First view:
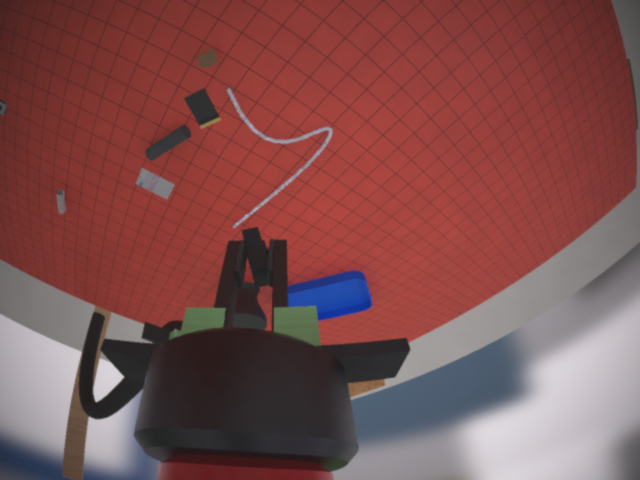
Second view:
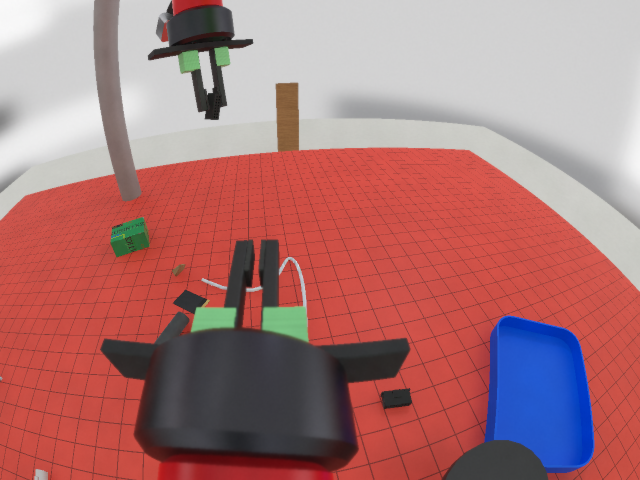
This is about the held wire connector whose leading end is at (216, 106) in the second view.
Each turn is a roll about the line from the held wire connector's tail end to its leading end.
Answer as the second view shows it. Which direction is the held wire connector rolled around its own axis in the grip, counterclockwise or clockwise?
Clockwise

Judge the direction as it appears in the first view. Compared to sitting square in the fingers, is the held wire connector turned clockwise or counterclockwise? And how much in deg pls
Counterclockwise, 15.6 degrees

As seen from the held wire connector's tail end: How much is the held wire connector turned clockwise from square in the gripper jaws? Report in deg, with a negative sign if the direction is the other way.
-15.6

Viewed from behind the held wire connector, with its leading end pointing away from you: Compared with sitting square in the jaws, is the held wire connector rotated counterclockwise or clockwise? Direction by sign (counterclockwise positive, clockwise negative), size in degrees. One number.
15.6

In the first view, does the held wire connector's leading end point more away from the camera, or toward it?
Away
